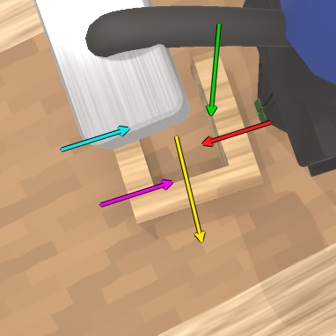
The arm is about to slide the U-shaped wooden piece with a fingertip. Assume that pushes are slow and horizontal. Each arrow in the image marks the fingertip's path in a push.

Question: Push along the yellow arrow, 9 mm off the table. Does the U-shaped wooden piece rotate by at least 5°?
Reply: No.
